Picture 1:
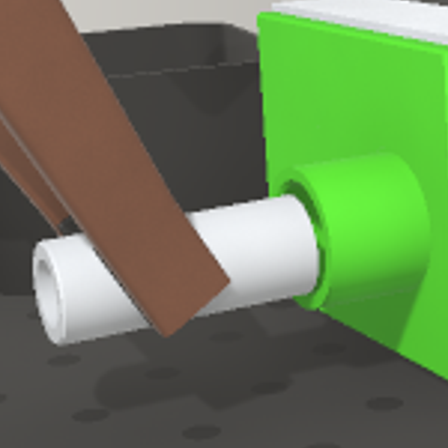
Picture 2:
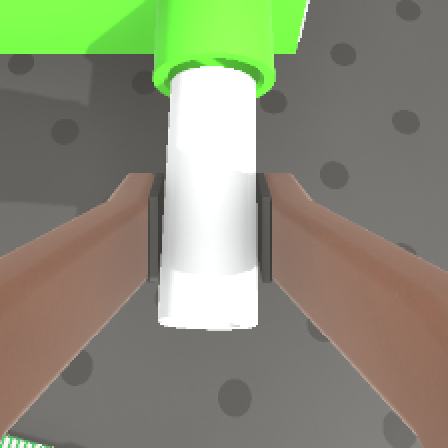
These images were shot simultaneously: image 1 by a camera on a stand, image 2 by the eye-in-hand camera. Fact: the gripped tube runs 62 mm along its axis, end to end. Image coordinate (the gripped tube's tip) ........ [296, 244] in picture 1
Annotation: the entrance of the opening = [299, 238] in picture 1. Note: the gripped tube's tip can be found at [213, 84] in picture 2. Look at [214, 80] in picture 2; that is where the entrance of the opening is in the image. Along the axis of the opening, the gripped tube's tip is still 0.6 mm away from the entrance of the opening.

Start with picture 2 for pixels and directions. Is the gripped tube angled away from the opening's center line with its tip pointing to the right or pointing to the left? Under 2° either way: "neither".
neither
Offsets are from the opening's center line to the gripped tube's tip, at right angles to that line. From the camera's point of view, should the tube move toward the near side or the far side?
Toward the near side.
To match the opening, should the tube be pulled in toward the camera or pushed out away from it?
Pulled in
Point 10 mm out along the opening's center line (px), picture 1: [260, 245]
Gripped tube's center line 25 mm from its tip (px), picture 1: [199, 263]
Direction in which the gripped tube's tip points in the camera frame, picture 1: [0.92, -0.13, 0.37]
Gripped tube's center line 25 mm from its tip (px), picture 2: [211, 171]
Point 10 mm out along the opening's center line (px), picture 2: [214, 113]
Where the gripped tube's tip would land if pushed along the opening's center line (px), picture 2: [213, 82]
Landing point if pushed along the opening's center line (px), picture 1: [299, 243]
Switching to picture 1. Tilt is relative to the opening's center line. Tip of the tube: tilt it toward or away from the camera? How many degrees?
Away, 2°
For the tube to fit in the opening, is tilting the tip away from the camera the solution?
Yes
